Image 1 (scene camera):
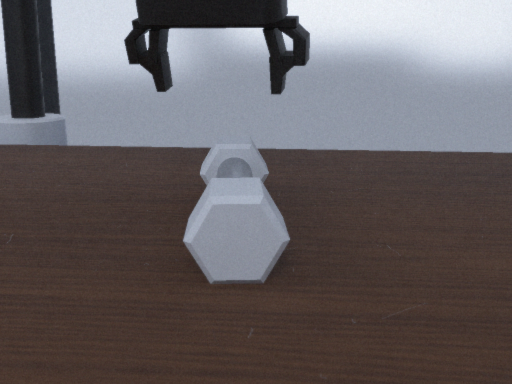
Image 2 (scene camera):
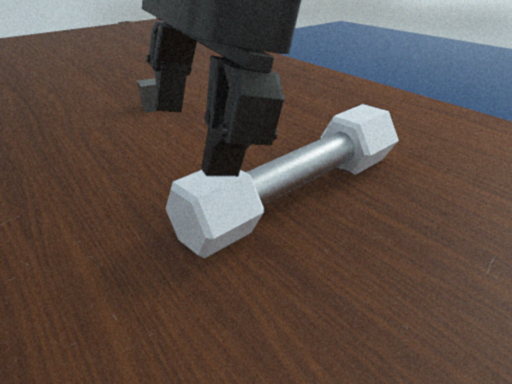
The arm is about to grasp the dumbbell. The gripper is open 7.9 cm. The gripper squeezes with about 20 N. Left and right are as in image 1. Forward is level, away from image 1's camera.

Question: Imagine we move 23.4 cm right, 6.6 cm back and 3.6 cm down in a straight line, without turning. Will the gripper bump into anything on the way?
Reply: No.
